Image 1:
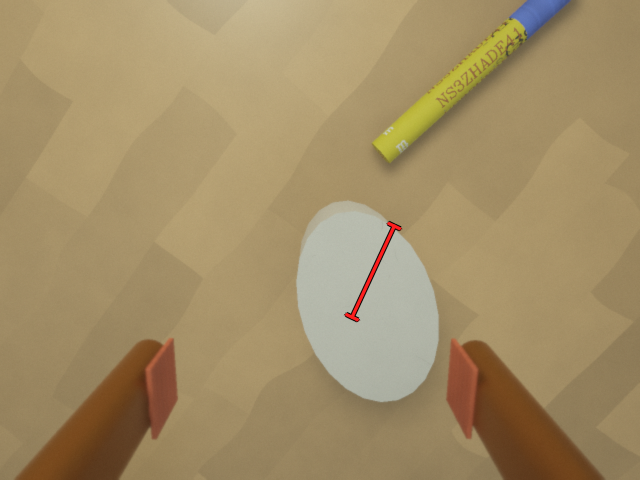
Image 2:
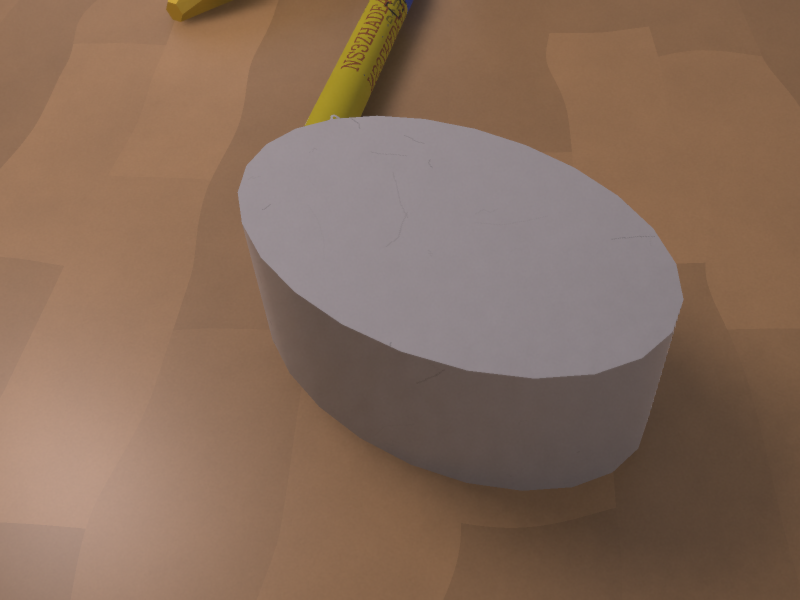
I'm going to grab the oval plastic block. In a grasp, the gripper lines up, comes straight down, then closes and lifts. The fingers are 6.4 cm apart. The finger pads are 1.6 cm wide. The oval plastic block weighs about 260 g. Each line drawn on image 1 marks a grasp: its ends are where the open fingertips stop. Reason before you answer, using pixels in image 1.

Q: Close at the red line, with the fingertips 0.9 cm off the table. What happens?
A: Open fingertips: (352, 317) and (394, 226)
Way in: a finger hits the oval plastic block at (344, 337).
Answer: A finger hits the oval plastic block on the way in.
